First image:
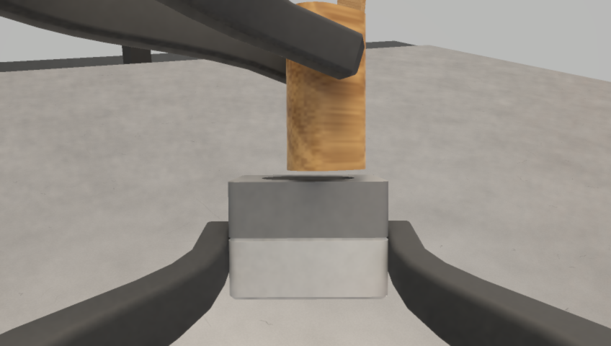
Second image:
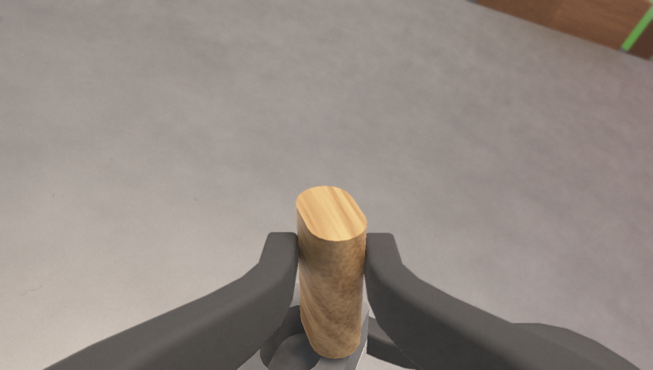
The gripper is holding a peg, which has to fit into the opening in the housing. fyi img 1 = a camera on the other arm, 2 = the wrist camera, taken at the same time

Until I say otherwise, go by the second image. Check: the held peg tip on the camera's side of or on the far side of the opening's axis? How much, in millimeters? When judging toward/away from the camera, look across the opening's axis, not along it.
far side, 1.4 mm
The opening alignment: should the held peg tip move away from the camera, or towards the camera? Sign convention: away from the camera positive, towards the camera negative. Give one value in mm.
-1.4
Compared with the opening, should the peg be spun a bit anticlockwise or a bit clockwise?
clockwise
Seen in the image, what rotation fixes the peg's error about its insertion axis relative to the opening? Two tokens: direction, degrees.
clockwise 40
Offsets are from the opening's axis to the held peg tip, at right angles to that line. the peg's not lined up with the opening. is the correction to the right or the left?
to the left
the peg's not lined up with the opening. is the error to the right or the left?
to the right
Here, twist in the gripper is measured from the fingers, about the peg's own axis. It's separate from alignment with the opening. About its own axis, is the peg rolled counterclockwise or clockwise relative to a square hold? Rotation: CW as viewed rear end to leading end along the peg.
counterclockwise
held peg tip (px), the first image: (327, 169)
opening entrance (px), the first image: (308, 177)
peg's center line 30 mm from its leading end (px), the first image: (326, 42)
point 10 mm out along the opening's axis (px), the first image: (307, 138)
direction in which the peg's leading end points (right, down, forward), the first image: [0.01, 1.00, 0.05]
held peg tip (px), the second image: (329, 326)
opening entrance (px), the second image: (297, 337)
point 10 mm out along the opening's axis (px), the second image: (296, 310)
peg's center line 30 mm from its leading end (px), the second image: (330, 235)
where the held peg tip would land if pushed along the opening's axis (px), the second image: (329, 332)
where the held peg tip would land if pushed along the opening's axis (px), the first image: (327, 179)
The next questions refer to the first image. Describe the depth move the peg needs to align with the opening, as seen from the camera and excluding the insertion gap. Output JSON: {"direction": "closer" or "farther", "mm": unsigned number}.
{"direction": "farther", "mm": 7.1}
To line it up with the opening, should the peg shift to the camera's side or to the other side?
the other side
